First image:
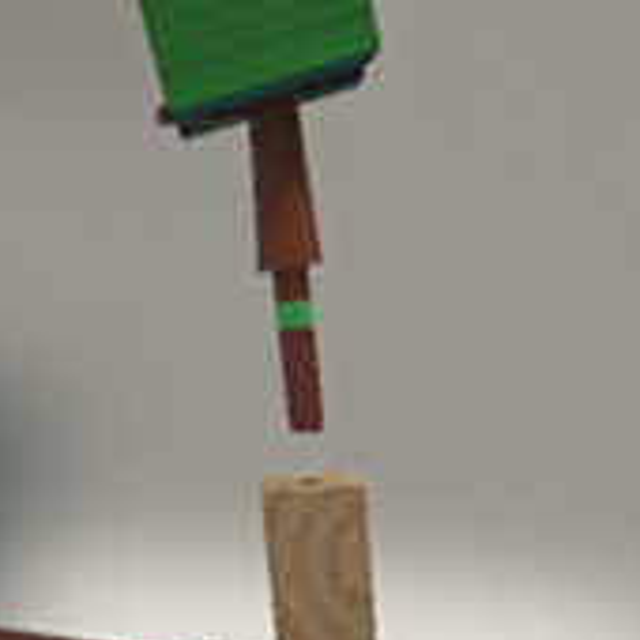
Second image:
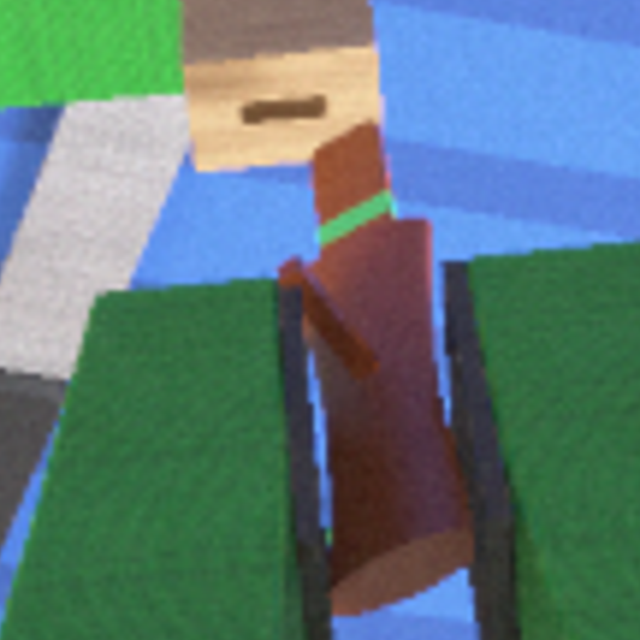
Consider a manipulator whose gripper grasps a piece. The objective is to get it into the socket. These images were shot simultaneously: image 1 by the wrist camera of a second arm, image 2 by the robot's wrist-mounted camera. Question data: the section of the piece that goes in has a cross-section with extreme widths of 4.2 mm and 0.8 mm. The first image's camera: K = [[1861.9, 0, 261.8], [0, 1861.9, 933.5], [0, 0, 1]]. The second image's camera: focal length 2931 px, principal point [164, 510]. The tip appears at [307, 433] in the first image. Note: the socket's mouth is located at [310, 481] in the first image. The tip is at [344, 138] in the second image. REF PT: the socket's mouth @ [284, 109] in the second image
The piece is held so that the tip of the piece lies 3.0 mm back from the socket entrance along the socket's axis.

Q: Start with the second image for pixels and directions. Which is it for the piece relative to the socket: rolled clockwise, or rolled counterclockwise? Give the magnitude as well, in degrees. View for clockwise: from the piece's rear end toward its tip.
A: Counterclockwise, 27°
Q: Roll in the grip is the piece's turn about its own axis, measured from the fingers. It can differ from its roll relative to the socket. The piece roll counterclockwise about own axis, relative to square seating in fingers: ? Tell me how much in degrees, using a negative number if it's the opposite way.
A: 27
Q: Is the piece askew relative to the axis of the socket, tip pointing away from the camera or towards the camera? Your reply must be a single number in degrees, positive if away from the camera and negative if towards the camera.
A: 1
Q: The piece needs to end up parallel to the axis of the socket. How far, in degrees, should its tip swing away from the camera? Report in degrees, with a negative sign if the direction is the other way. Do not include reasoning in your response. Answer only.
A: -1
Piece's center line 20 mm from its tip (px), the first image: [274, 126]
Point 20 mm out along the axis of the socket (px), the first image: [282, 172]
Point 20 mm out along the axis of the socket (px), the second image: [304, 339]
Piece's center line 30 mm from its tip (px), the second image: [395, 503]
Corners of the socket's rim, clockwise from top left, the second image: [238, 103], [328, 94], [330, 116], [241, 125]
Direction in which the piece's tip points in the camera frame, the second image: [-0.03, -0.65, 0.76]
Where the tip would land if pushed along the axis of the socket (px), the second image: [341, 106]
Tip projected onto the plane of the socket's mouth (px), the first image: [311, 476]
